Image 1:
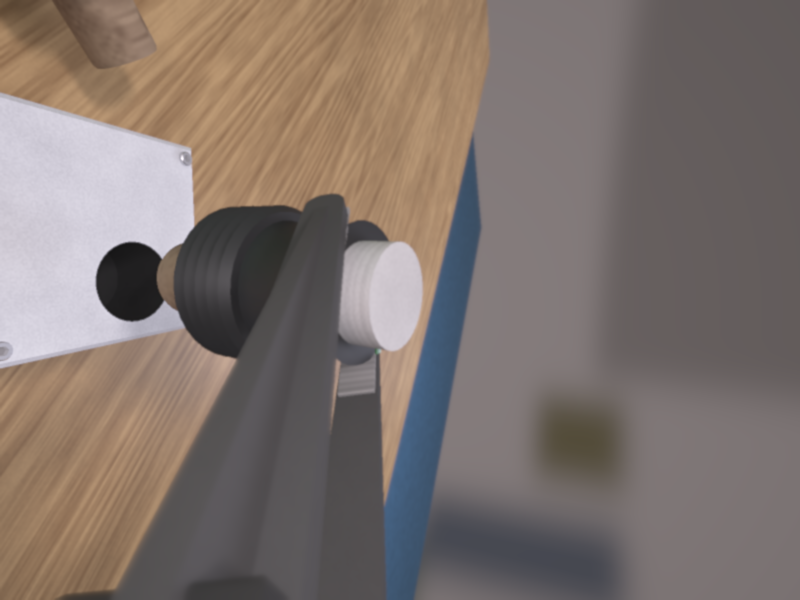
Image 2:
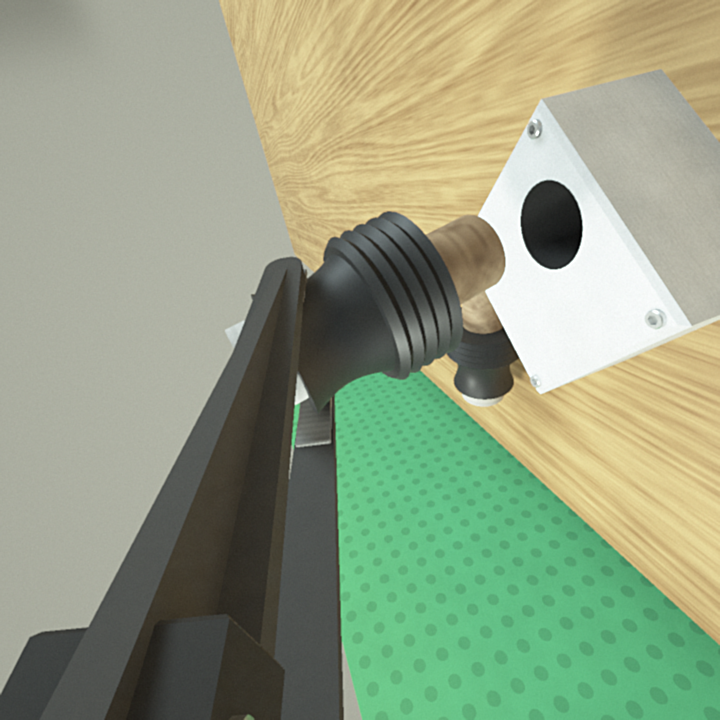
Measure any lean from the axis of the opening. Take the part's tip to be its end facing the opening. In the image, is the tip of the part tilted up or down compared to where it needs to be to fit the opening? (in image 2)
up

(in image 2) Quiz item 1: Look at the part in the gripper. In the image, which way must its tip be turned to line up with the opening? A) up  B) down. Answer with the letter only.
B

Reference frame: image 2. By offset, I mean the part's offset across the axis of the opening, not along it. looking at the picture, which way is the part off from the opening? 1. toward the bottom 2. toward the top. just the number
1

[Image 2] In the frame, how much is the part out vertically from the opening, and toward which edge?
1 mm, toward the bottom edge

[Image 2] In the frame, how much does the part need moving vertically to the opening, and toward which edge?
1 mm, toward the top edge

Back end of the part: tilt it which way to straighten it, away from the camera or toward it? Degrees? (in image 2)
Away from the camera, 4.4°

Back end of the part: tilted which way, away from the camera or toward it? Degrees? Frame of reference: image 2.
Toward the camera, 4.4°

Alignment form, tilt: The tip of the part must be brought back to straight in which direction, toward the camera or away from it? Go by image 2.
The tip must be brought back 4.4° toward the camera.

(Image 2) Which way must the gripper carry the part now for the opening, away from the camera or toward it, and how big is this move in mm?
Toward the camera, 3 mm.
